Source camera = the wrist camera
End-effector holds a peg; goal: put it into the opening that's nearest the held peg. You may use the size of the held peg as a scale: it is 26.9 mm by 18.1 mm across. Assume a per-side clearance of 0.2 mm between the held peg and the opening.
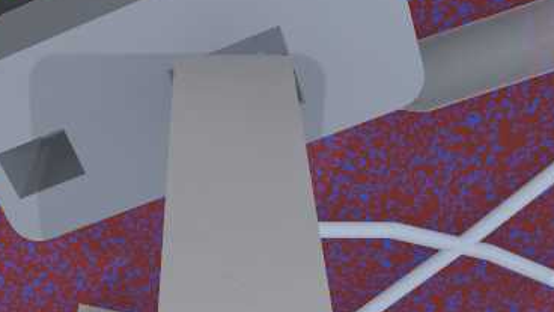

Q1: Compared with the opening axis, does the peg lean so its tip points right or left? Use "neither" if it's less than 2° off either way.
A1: neither
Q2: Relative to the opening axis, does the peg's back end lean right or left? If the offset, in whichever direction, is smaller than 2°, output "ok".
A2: ok
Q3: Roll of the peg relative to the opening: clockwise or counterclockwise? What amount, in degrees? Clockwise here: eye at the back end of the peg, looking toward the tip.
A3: Clockwise, 22°
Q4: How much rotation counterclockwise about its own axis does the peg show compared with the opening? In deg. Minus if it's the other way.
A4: -22
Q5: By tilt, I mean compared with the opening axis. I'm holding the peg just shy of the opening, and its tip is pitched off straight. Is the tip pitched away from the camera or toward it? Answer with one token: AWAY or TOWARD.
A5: TOWARD
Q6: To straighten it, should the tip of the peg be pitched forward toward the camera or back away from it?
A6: The tip should be pitched back away from the camera.
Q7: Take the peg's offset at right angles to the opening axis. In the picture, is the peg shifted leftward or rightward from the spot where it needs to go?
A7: It's shifted leftward.
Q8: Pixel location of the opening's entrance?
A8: [236, 87]
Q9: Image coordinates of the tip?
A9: [231, 92]
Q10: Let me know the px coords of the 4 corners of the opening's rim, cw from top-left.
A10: [169, 72], [277, 28], [301, 102], [197, 142]
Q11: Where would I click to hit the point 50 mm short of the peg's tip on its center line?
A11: [236, 205]
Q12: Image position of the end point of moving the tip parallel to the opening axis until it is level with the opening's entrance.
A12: [231, 89]
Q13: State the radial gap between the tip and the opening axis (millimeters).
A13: 1.2 mm
